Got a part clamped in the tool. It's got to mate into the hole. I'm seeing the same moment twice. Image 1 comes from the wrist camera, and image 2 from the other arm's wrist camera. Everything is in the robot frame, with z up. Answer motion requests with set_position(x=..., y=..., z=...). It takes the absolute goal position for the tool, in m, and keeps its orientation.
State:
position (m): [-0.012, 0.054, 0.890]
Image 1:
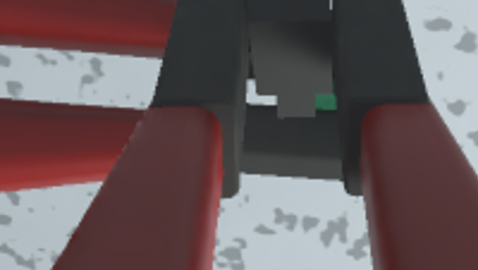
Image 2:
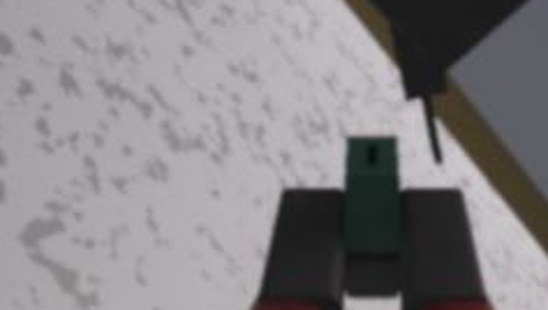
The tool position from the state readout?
[-0.012, 0.054, 0.890]
